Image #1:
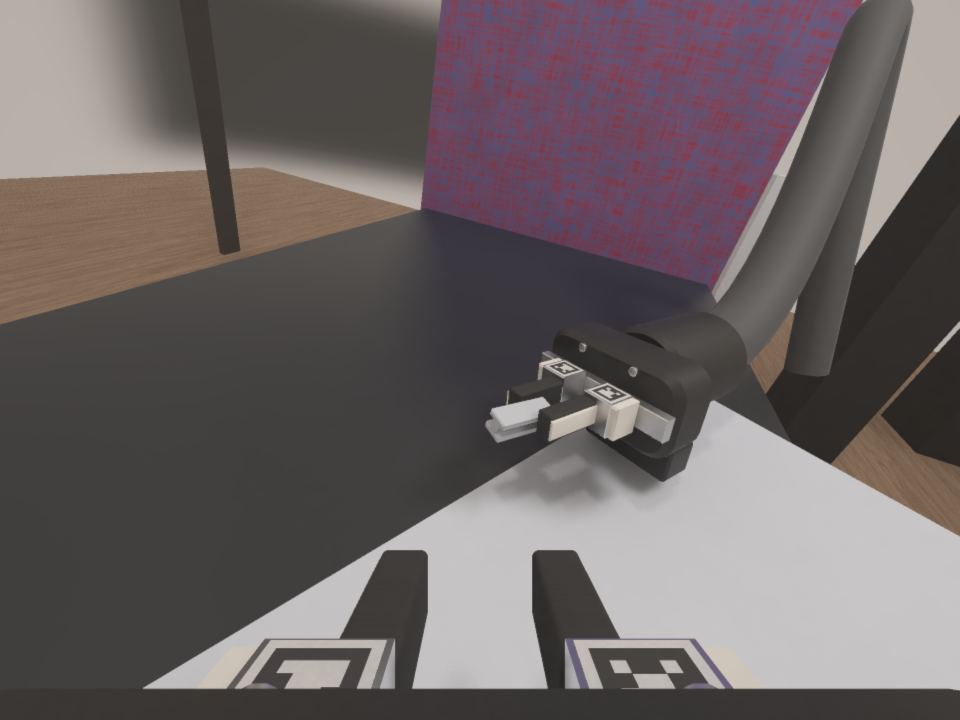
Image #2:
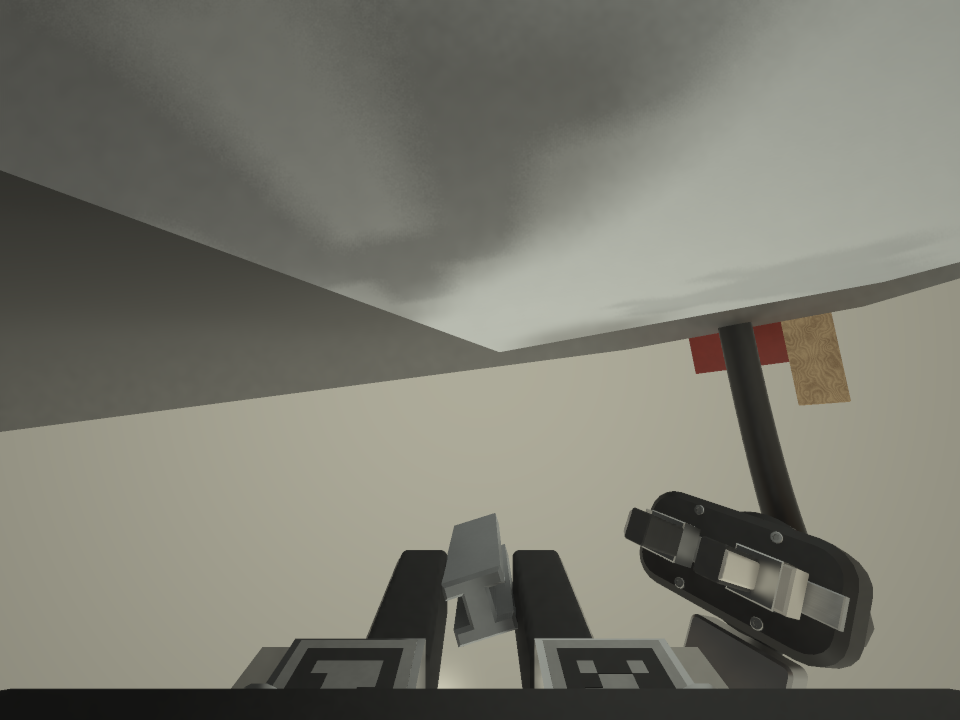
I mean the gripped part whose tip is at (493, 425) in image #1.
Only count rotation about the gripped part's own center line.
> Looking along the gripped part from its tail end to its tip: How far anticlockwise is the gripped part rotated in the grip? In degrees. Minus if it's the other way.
+17
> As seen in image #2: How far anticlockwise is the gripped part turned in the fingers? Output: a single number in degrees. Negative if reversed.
+17
